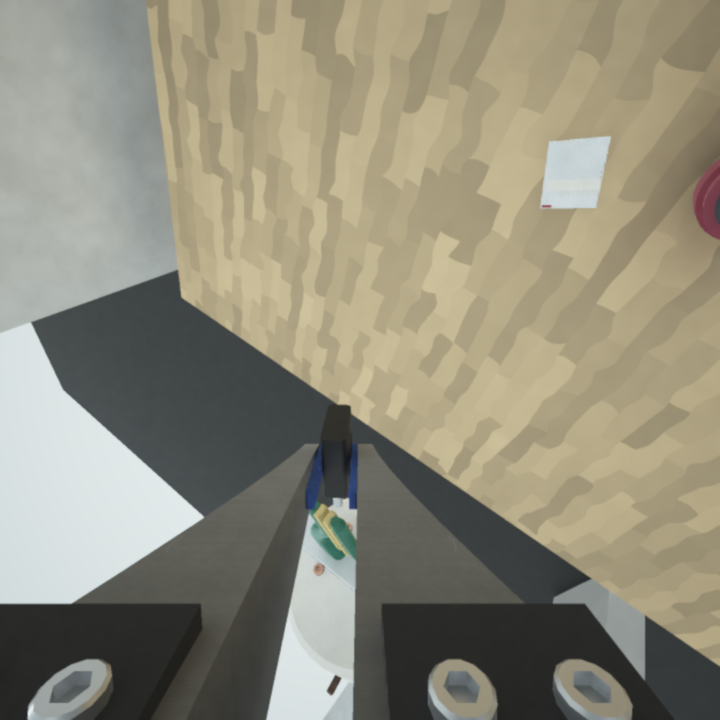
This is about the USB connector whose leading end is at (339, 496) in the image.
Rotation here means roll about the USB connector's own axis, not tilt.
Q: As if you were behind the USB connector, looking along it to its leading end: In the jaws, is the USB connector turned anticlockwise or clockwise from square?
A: clockwise
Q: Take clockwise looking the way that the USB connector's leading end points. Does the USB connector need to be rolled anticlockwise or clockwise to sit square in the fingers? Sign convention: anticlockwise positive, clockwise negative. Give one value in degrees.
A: 4
